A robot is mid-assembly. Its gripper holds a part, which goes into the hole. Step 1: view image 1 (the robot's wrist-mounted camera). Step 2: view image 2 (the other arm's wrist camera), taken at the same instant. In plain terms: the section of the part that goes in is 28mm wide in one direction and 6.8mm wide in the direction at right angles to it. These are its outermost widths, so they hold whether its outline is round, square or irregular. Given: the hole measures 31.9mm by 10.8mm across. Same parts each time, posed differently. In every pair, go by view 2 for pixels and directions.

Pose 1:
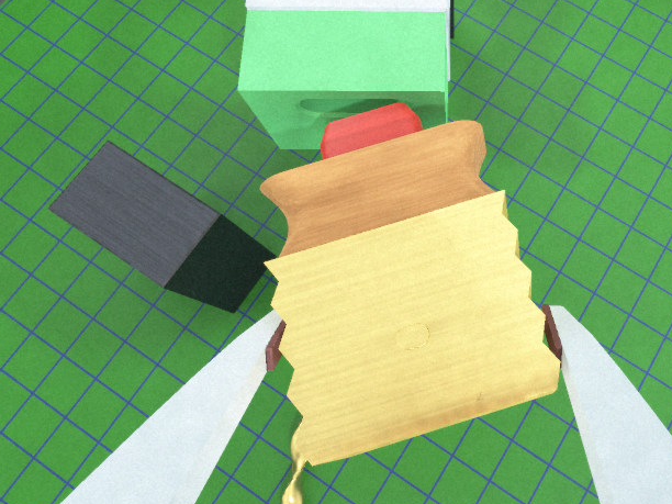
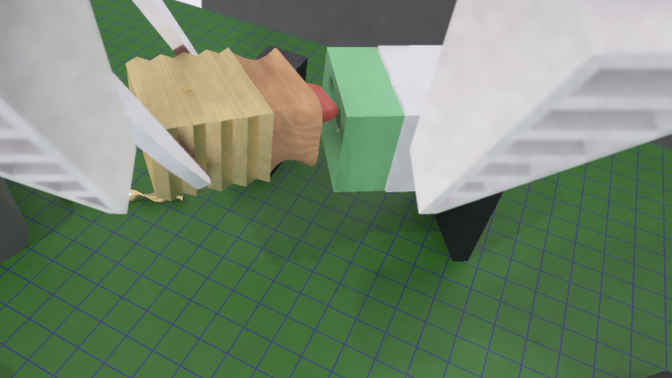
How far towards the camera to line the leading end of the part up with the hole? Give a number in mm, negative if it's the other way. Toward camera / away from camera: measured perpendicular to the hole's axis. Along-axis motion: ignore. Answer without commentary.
-5.2
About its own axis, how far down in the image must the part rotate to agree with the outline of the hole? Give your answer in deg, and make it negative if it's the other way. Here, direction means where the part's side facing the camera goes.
6
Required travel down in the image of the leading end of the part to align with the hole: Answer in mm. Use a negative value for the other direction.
1.4
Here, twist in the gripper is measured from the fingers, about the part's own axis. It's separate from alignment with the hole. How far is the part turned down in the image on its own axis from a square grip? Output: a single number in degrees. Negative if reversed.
-6
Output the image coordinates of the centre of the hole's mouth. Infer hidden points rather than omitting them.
(333,103)
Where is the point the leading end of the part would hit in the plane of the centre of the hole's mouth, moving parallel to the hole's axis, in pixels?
(336,100)

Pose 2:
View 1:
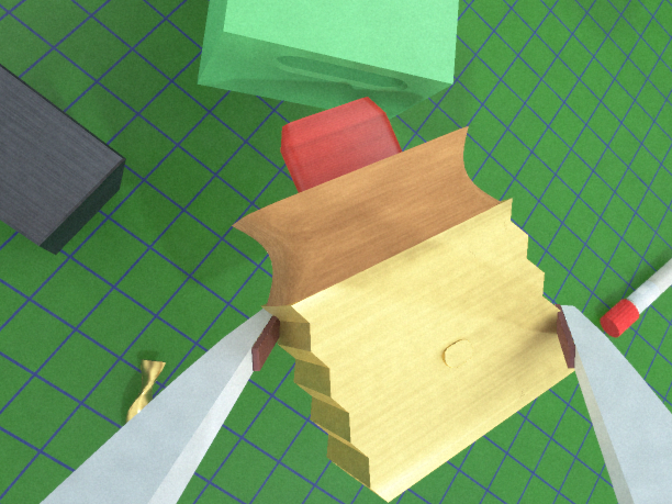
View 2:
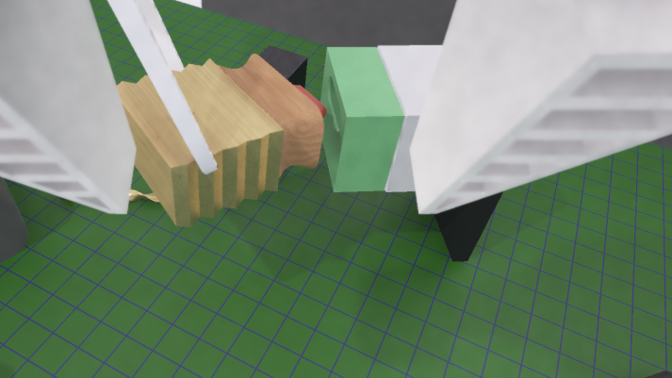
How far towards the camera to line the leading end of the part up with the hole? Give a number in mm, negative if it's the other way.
2.5
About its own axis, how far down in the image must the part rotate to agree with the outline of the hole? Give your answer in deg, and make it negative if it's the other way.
1
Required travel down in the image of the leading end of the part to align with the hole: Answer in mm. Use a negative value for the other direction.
1.5
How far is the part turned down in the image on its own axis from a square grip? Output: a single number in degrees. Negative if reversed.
29
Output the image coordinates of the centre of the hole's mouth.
(333,103)
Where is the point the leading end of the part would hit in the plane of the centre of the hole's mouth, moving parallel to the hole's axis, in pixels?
(332,100)
